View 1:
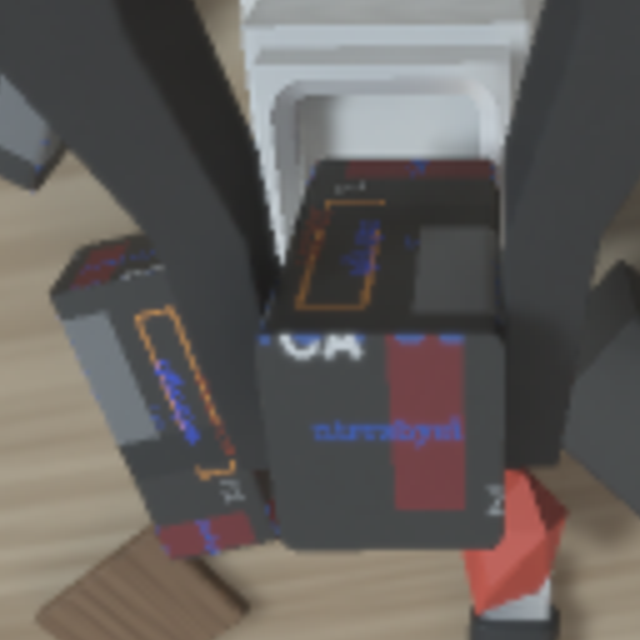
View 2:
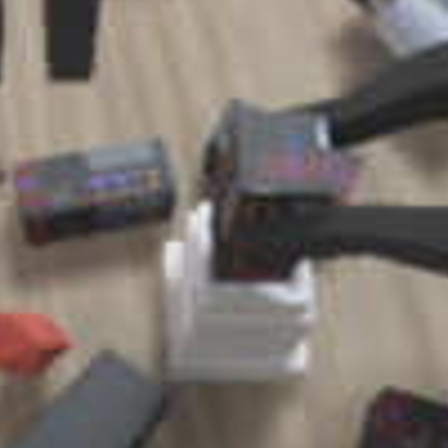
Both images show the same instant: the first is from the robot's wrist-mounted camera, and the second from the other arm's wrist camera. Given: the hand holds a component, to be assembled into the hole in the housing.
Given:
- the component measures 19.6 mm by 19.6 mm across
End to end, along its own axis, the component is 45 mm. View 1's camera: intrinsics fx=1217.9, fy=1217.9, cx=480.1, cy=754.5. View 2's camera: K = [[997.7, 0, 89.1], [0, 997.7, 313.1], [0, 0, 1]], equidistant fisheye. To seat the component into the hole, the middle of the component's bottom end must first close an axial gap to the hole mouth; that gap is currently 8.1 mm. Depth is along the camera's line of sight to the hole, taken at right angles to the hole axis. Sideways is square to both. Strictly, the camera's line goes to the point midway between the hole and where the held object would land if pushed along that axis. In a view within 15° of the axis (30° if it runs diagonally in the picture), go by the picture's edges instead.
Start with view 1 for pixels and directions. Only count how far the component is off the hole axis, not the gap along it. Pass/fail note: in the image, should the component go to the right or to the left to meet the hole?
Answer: To the left

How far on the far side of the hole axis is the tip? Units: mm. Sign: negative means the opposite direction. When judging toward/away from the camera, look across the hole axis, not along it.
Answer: 2.6

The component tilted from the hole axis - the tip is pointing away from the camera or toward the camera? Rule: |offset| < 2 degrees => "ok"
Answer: ok

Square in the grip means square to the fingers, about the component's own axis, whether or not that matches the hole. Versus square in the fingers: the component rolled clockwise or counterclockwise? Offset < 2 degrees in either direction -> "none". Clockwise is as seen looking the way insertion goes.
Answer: none

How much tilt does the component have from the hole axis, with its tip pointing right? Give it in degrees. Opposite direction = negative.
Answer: 1
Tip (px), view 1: (408, 253)
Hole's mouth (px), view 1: (388, 200)
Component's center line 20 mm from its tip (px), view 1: (400, 327)
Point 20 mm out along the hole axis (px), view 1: (380, 265)
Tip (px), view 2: (249, 247)
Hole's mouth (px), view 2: (255, 252)
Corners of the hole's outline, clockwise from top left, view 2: (213, 215), (292, 217), (298, 290), (217, 290)
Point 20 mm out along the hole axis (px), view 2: (269, 216)
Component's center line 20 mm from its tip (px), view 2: (263, 208)
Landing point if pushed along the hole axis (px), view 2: (244, 261)
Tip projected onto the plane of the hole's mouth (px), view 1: (410, 227)
